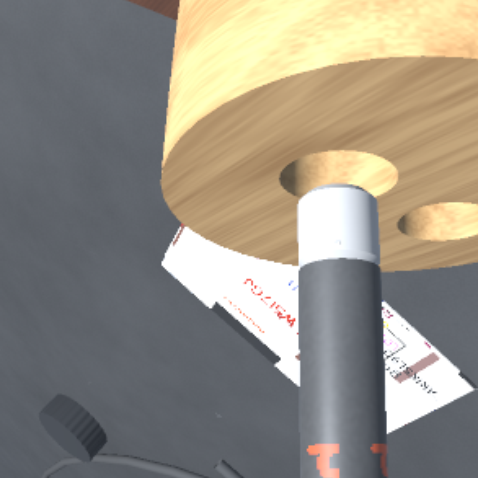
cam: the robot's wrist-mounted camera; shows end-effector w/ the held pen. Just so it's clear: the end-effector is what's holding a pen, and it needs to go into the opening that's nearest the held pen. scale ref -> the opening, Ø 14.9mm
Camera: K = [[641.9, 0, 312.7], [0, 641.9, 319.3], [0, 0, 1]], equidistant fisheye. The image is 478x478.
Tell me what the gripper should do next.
Shift the pen 2.2 mm further from the camera. Then push it straight in.
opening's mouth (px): (338, 178)
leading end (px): (337, 196)
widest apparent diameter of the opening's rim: 119 px
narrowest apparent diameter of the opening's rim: 52 px
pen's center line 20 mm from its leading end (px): (341, 362)
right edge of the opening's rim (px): (398, 177)
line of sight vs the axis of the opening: 64°
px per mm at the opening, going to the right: 8.0
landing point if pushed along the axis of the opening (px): (336, 171)
